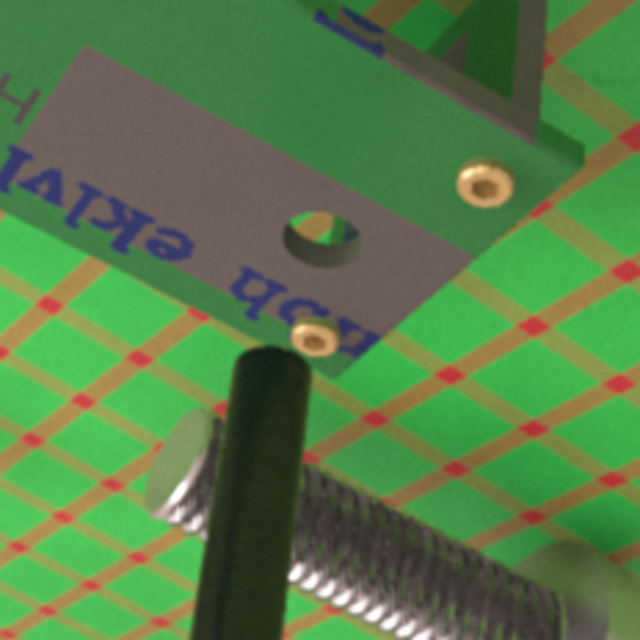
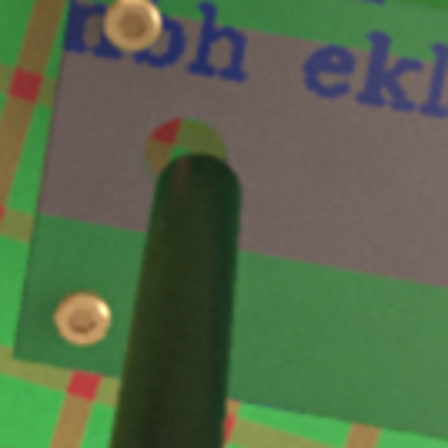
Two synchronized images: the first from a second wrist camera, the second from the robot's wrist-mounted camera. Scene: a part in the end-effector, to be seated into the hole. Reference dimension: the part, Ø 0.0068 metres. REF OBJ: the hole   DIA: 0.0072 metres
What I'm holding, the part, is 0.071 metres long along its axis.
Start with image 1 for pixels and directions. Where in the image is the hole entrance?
[322, 240]
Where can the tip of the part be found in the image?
[273, 368]
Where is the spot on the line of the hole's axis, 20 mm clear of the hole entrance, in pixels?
[287, 421]
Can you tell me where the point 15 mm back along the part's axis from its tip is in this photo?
[253, 515]
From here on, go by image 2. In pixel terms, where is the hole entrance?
[185, 159]
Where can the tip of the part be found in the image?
[198, 191]
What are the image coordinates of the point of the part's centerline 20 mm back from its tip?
[181, 326]
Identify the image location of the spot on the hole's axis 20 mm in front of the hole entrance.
[177, 259]
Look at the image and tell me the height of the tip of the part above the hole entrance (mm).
13.4
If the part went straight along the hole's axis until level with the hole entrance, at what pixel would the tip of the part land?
[201, 129]
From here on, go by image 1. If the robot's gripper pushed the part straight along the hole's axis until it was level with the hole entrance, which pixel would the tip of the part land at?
[297, 252]
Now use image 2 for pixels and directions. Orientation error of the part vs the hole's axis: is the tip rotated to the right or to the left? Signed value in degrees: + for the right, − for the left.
2
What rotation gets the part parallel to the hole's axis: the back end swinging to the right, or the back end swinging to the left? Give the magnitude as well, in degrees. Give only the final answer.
2° right
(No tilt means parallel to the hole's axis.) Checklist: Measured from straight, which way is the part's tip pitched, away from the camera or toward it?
The tip is pitched 4° toward the camera.
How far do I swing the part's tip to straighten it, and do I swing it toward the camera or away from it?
4°, away from the camera
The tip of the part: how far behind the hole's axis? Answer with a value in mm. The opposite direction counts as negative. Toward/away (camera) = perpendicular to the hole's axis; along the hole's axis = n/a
-2.7
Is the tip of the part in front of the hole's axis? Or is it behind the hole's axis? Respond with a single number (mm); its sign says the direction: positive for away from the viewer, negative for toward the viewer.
-2.7
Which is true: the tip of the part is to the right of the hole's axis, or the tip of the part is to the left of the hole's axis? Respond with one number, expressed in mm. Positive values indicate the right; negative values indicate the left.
1.2
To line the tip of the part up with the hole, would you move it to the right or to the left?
left
